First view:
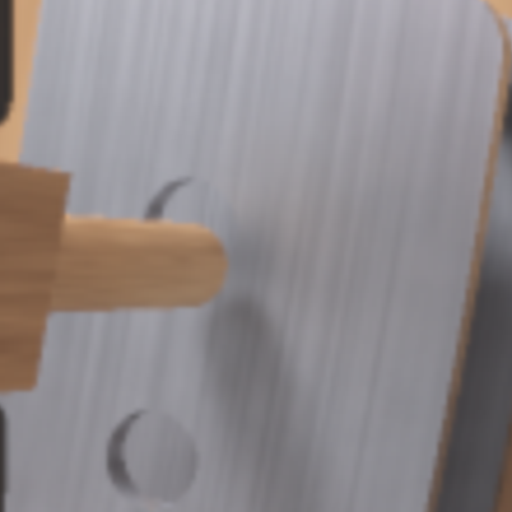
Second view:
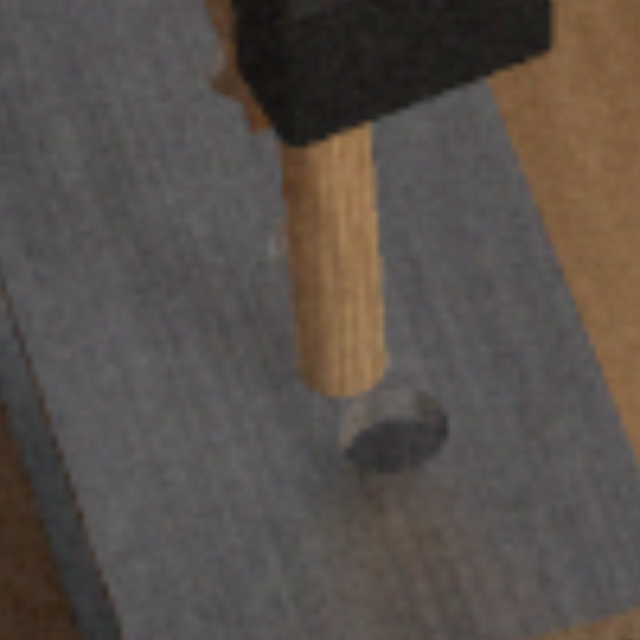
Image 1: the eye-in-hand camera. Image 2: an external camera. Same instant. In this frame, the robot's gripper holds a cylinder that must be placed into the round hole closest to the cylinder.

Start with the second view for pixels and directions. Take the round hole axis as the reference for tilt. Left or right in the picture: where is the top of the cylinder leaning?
Right
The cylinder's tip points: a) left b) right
a
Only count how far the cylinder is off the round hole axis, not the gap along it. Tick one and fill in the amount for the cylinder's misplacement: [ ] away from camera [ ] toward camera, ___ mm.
Away from camera, 1.9 mm
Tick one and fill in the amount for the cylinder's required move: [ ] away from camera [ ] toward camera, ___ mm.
Toward camera, 1.9 mm
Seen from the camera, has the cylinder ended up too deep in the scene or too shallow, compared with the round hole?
Too deep
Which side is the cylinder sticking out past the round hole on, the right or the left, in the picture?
left
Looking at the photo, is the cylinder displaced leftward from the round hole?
Yes
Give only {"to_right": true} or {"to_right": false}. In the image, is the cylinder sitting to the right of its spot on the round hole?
{"to_right": false}
